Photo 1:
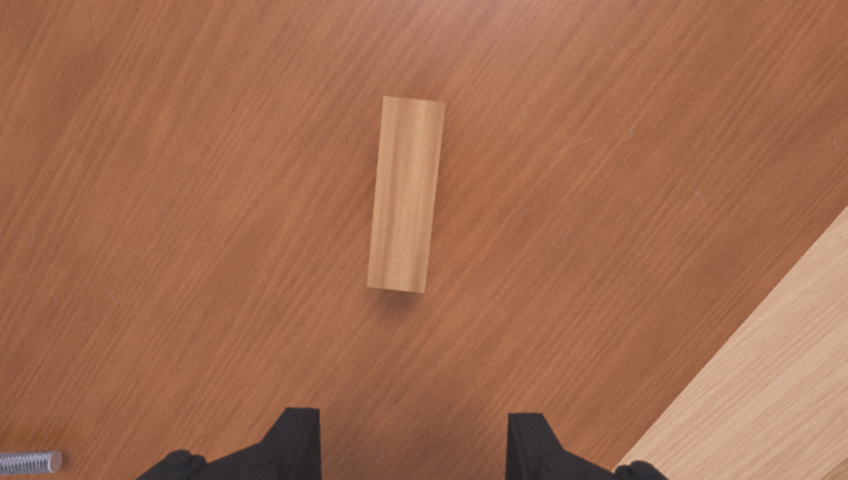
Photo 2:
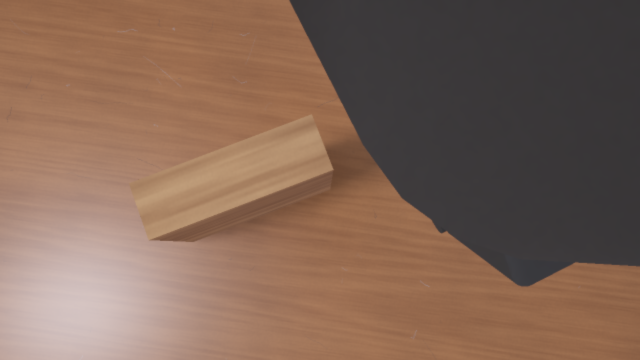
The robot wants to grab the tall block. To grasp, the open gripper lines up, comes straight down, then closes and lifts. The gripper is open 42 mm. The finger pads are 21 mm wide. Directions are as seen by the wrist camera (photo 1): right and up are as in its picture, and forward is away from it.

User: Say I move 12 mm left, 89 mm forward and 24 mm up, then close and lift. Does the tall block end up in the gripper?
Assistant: No
